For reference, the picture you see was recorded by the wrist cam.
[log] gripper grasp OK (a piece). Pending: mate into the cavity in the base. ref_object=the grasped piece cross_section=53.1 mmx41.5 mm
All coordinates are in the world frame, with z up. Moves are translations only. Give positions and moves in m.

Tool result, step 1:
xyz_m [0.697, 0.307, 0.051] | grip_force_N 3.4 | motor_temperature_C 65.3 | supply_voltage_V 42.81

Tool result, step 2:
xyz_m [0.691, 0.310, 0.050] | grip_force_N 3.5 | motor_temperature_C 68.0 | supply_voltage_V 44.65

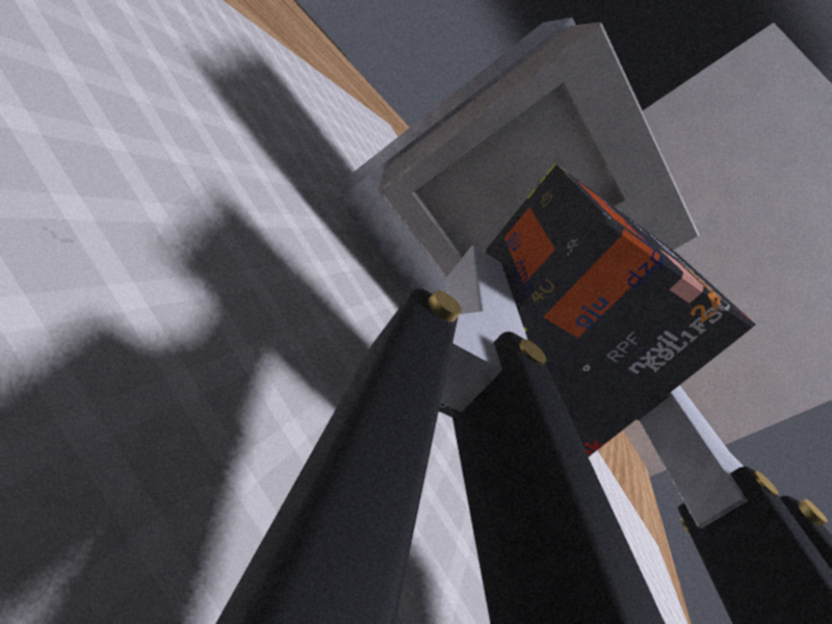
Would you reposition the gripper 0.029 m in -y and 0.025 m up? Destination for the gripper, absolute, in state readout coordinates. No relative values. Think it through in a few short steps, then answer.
Now at [0.691, 0.310, 0.050]
Move by [0.000, -0.029, 0.025]
x: 0.691 + 0.000 = 0.691
y: 0.310 - 0.029 = 0.281
z: 0.050 + 0.025 = 0.075
Final answer: [0.691, 0.281, 0.075]
